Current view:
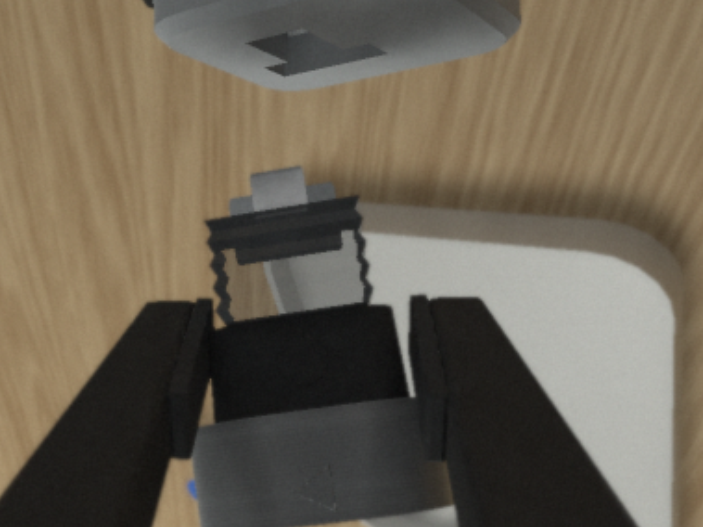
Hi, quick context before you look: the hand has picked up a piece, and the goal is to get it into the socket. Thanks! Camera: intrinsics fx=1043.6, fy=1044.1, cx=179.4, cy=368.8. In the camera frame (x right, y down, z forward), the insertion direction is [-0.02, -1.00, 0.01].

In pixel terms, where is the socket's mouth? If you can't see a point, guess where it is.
(305, 51)
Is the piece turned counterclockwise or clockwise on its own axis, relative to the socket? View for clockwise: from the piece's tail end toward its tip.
clockwise
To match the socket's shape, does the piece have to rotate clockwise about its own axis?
no
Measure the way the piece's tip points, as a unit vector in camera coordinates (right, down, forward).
[-0.13, -0.99, 0.11]
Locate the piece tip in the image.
(278, 184)
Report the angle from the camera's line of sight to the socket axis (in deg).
73°
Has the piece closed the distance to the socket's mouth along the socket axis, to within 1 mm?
no
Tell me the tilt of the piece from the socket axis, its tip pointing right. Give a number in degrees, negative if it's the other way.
-7
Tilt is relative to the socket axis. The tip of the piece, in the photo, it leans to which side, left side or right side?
left
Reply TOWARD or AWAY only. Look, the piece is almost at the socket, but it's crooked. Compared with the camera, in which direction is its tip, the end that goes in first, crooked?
AWAY
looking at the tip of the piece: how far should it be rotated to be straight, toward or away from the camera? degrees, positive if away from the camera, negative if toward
-5°
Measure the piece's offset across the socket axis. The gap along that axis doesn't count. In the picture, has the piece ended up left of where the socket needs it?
Yes
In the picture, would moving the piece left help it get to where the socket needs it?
No
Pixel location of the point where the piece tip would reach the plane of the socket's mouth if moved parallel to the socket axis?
(276, 53)
